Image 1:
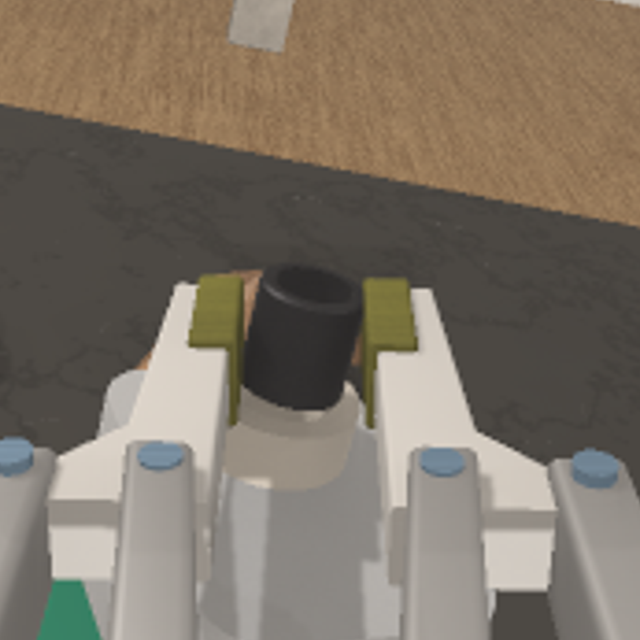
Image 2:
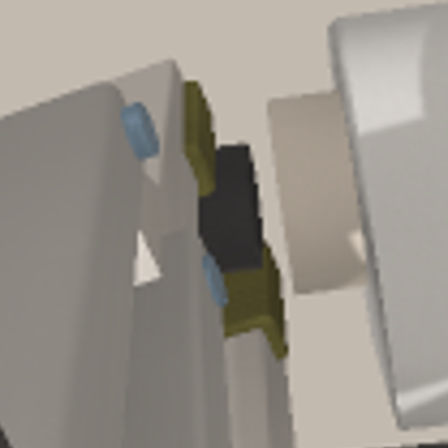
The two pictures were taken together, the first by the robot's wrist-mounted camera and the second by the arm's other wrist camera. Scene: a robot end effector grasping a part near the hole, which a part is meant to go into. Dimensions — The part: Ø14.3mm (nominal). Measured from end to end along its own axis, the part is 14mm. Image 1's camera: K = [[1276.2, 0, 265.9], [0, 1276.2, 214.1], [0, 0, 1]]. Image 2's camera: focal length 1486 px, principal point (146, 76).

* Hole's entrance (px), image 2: (280, 197)
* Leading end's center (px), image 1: (290, 382)
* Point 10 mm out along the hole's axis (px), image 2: (193, 208)
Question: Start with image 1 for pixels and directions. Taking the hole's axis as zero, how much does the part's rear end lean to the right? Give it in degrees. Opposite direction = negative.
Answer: -1
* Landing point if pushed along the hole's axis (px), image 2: (281, 202)
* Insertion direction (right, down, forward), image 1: [-0.22, 0.89, 0.40]
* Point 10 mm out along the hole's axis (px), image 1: (296, 326)
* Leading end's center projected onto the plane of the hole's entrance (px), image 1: (285, 401)
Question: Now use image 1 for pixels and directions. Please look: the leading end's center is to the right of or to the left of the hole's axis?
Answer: Right
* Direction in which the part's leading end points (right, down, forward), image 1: [-0.21, 0.91, 0.35]
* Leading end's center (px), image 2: (255, 205)
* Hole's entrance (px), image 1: (280, 389)
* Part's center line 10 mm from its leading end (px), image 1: (307, 315)
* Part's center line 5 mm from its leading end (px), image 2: (210, 210)
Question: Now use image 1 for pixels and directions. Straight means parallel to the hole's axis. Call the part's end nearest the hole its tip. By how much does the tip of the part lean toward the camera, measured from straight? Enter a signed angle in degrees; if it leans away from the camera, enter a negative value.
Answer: 3°
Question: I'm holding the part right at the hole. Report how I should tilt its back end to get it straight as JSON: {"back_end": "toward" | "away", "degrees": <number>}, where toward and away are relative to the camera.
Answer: {"back_end": "toward", "degrees": 3}
